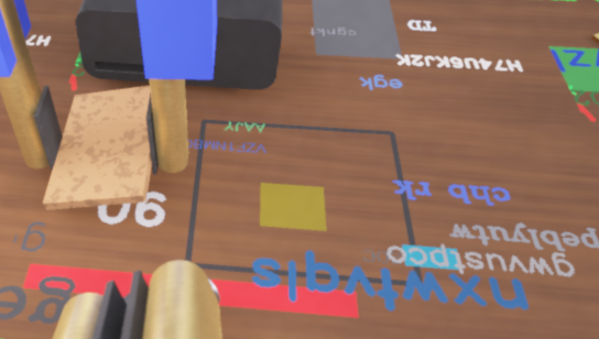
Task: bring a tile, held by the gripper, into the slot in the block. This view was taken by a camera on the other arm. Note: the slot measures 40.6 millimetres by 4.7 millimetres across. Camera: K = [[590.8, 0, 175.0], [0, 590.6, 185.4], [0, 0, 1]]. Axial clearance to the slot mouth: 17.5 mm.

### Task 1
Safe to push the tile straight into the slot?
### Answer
Not yet. Tilt the tile's tail end 2° left, pivoting on its tip. Turn it 12° clockwise, as seen from its tail end. Shift the tile 5.6 mm right and 2.0 mm towards the camera. Then guide it straight in.
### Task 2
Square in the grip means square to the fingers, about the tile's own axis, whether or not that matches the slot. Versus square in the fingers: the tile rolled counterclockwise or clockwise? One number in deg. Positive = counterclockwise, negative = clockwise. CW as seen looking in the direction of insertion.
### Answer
+10
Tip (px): (118, 93)
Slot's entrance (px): (137, 68)
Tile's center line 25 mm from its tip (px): (109, 132)
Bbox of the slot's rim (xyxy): [94, 61, 181, 75]
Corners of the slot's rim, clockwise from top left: (94, 61), (181, 67), (181, 75), (95, 69)
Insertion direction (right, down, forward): [0.13, -0.76, 0.64]
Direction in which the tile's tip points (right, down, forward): [0.09, -0.76, 0.65]
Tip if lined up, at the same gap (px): (131, 93)
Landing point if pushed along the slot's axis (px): (125, 68)
